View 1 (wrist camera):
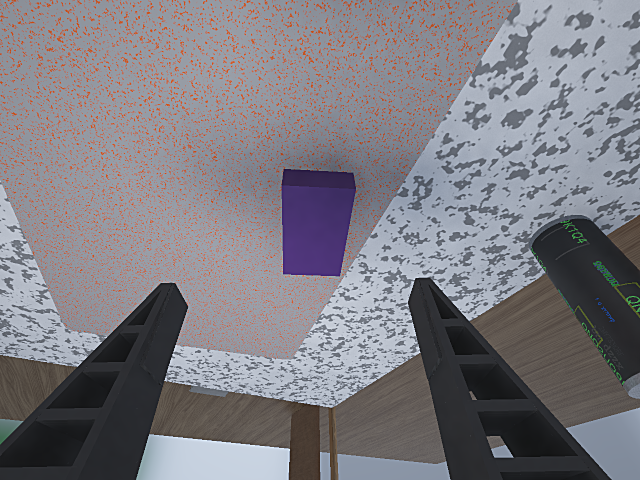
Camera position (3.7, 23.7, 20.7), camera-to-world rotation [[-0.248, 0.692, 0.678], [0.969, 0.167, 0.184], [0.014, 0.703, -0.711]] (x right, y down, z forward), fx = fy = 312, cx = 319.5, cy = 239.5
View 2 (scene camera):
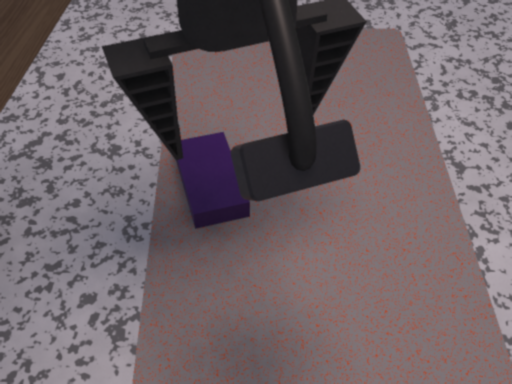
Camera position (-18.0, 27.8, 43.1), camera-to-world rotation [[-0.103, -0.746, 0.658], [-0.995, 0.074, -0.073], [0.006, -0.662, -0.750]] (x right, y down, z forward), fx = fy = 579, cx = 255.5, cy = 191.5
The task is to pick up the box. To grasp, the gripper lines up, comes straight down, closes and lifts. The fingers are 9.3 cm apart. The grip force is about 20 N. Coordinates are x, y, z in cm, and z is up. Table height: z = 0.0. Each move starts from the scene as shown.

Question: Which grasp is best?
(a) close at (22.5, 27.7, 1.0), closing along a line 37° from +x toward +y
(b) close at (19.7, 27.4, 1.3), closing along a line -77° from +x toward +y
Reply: (b)

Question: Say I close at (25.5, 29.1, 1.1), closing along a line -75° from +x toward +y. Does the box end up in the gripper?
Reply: Yes

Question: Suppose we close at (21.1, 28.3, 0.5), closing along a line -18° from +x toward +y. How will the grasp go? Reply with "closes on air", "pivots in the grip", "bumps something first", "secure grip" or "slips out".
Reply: bumps something first

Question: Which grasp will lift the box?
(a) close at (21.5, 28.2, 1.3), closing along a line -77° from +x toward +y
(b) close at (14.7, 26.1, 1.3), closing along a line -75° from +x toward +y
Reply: (a)

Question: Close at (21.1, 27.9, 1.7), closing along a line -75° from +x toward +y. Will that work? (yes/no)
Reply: yes
